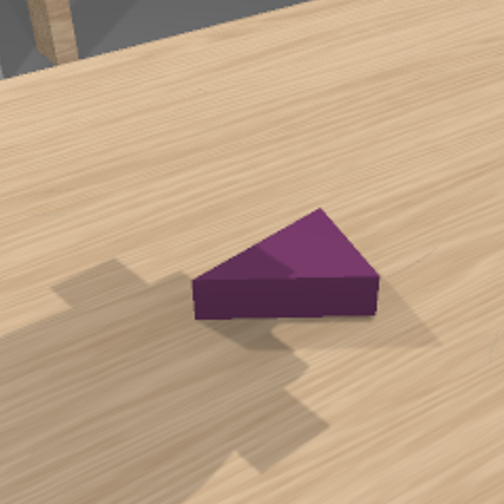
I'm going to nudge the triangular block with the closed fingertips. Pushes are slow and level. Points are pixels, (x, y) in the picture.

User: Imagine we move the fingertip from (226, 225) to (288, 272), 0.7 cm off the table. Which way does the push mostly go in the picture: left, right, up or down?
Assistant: right

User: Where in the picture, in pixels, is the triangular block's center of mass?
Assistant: (297, 272)

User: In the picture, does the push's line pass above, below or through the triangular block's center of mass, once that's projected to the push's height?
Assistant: Through it

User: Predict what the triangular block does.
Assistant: It slides along with almost no turn.
